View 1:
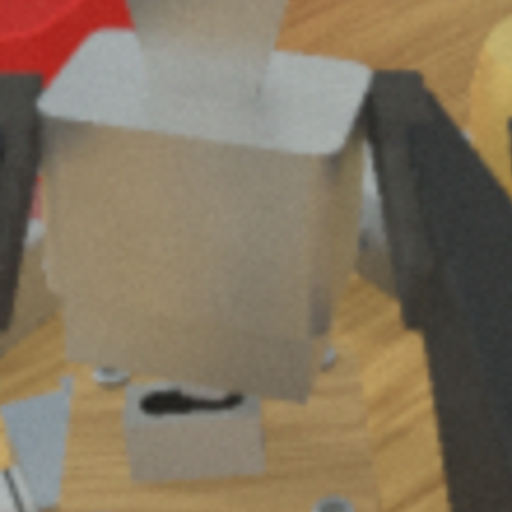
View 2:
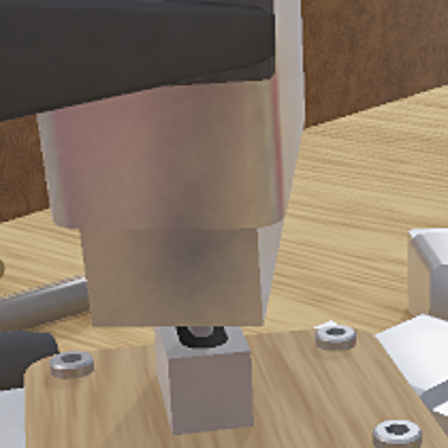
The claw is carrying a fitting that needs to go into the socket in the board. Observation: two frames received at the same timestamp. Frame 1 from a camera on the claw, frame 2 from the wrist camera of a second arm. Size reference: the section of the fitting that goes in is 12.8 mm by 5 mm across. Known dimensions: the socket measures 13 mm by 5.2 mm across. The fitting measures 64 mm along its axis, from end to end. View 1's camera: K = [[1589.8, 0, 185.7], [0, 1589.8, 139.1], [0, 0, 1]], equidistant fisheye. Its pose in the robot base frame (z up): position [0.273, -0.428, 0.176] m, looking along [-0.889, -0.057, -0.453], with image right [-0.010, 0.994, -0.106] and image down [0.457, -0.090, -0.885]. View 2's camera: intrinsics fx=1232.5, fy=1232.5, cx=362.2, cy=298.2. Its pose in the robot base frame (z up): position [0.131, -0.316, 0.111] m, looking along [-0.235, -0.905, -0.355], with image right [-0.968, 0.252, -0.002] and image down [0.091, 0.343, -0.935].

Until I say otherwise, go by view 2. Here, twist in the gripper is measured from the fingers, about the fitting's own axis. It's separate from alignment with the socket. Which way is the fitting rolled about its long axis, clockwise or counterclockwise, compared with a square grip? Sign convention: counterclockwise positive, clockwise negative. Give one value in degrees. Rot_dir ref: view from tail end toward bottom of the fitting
-16
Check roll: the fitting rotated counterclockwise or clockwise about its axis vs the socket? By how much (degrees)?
clockwise, 16°
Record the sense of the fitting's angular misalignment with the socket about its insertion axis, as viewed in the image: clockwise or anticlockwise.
clockwise
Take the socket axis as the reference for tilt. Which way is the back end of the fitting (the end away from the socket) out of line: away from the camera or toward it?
Toward it
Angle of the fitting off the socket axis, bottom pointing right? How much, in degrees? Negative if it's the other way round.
2
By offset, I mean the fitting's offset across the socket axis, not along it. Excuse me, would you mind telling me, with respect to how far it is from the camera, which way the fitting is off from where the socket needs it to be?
Too near the camera
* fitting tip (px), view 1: (203, 393)
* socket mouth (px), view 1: (191, 400)
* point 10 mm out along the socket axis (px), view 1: (183, 332)
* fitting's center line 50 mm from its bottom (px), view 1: (208, 18)
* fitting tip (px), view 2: (204, 325)
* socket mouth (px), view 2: (199, 326)
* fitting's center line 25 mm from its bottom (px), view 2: (185, 104)
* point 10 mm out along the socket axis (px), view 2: (194, 239)
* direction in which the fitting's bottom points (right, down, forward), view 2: [0.02, 0.89, 0.46]
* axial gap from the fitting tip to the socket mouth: 1 mm
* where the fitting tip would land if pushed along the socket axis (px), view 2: (204, 330)
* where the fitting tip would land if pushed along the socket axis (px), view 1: (203, 397)
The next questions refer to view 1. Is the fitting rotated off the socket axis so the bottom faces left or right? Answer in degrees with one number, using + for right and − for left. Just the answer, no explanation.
-6
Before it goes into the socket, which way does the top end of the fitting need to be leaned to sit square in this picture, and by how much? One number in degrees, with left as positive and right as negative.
6°
